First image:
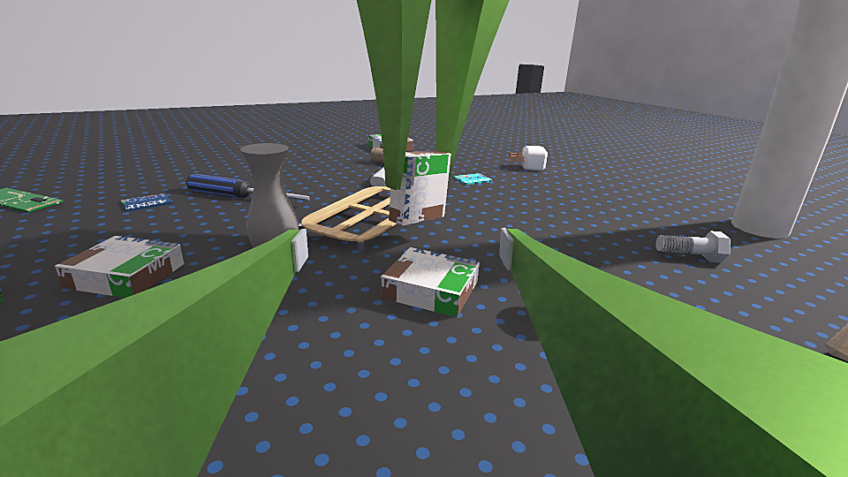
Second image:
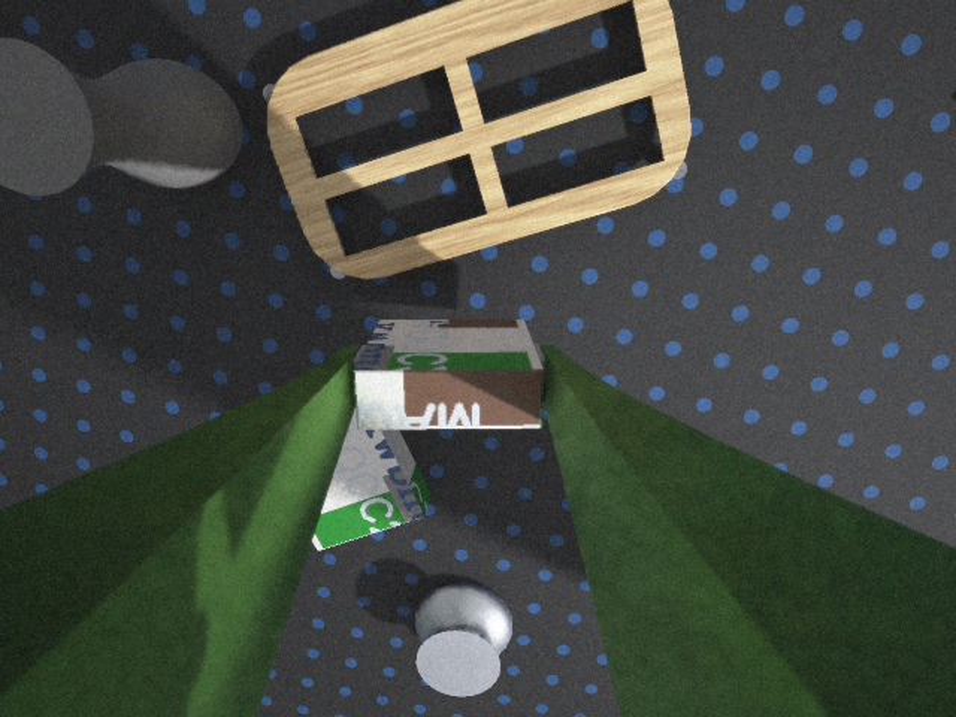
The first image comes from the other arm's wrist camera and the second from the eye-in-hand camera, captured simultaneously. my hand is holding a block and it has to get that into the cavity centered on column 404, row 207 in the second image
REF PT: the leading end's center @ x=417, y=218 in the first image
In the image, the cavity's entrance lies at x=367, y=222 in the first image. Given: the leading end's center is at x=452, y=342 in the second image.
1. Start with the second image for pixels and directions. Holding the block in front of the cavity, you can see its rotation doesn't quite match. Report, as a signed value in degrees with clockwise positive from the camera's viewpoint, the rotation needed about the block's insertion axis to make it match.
-17 degrees
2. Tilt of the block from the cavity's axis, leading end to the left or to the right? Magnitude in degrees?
Left, 6°
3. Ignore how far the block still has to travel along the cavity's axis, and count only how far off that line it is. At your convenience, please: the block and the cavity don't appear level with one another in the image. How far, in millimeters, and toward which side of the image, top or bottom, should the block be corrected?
Toward the top, 37 mm
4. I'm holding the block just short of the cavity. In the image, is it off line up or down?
down
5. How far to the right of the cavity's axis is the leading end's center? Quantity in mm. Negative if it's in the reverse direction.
+14
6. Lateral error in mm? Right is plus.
14 mm
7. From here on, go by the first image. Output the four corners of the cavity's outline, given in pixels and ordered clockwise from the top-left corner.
x=338, y=230, x=373, y=210, x=392, y=215, x=359, y=235
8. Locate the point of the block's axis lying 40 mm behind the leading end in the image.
x=422, y=160
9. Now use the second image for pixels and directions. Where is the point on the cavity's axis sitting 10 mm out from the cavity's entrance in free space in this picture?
x=397, y=210
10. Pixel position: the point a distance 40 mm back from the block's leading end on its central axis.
x=449, y=392
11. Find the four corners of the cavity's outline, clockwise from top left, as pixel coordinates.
x=323, y=199, x=469, y=153, x=487, y=214, x=344, y=257
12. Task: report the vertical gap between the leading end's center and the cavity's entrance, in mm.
11 mm
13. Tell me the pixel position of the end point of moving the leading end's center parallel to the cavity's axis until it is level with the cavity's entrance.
x=456, y=331
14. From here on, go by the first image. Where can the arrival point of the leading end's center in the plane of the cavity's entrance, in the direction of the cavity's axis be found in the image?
x=416, y=232
